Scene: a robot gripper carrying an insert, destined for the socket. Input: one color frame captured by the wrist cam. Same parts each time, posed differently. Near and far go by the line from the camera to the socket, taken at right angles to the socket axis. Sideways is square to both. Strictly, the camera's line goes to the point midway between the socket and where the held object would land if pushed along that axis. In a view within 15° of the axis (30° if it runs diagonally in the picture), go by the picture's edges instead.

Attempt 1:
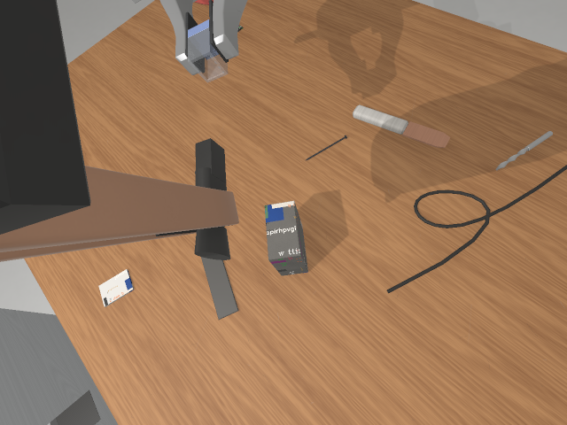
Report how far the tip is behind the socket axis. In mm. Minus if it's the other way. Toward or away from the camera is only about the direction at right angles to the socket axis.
-0.2

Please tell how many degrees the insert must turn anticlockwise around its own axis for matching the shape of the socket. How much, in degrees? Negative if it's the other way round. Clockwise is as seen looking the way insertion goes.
0
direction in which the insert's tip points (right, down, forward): [-0.11, -0.94, 0.33]

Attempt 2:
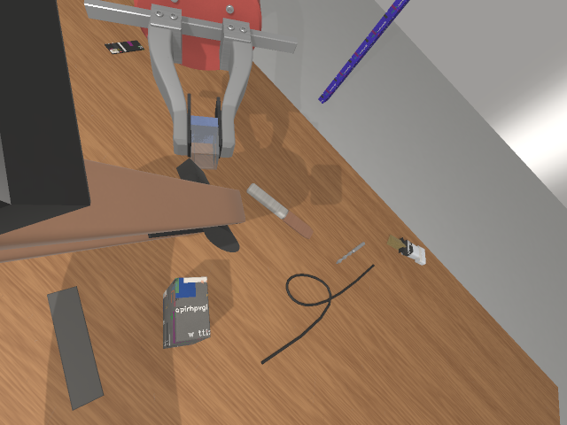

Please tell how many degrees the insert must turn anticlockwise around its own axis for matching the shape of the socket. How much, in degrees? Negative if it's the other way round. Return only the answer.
-36
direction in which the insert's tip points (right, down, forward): [-0.45, -0.62, 0.64]

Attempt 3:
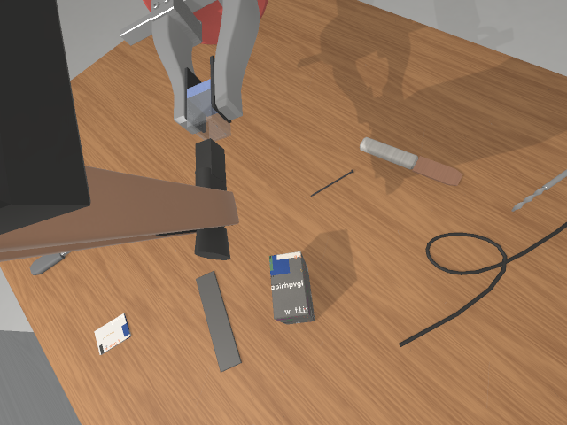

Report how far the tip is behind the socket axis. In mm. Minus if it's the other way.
0.0

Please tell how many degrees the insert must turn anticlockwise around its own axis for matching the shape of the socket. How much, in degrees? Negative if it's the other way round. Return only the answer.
0
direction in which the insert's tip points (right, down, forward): [-0.11, -0.94, 0.33]

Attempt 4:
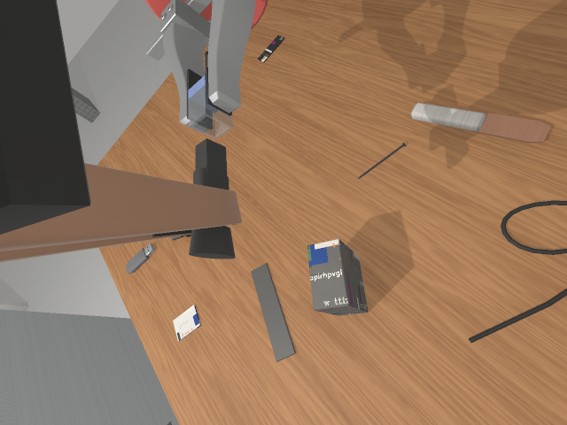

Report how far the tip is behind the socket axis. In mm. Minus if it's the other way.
-0.1

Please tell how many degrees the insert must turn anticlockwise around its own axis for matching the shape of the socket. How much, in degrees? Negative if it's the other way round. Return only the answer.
0
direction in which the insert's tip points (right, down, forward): [-0.11, -0.94, 0.34]

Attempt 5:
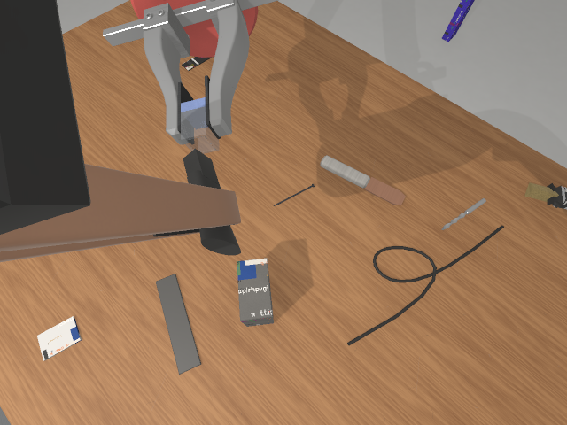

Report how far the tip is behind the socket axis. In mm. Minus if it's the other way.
-3.8

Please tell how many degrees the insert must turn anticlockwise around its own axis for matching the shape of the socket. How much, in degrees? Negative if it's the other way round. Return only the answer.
-16
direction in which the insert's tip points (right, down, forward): [-0.35, -0.77, 0.53]

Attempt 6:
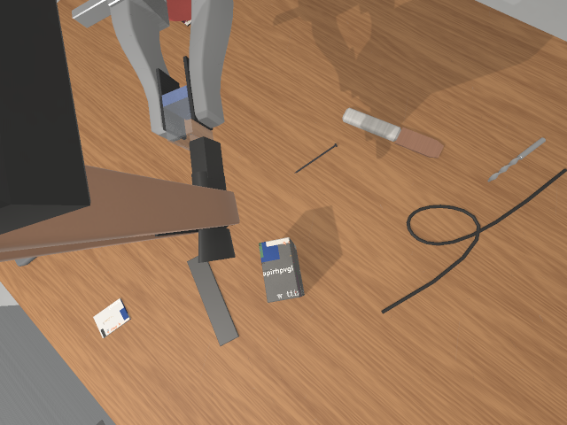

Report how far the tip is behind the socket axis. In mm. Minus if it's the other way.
-5.4

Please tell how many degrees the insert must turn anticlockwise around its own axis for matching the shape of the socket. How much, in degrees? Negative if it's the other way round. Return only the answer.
-7
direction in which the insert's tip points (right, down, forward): [-0.14, -0.98, 0.12]

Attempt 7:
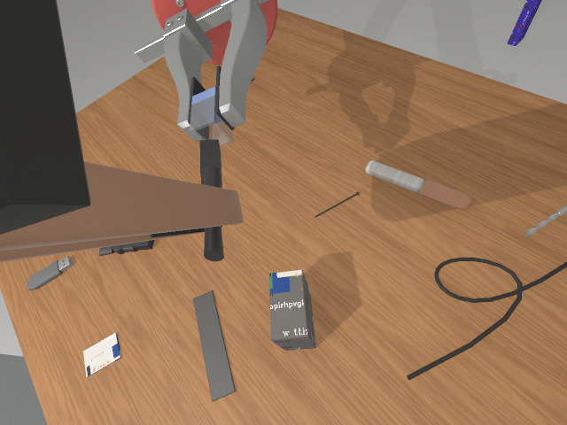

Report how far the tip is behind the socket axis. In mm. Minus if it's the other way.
0.0

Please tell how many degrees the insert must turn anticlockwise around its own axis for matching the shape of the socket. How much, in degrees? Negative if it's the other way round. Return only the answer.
29
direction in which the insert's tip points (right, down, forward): [-0.11, -0.94, 0.33]

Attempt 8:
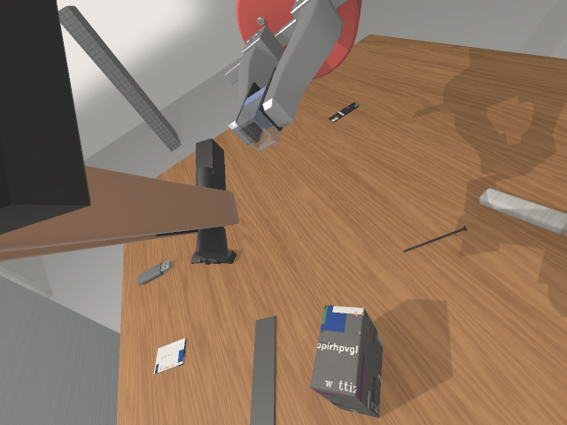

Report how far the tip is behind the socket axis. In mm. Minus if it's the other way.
16.9

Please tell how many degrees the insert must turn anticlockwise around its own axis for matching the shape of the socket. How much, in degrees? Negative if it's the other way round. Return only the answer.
22
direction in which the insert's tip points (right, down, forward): [-0.11, -0.94, 0.33]
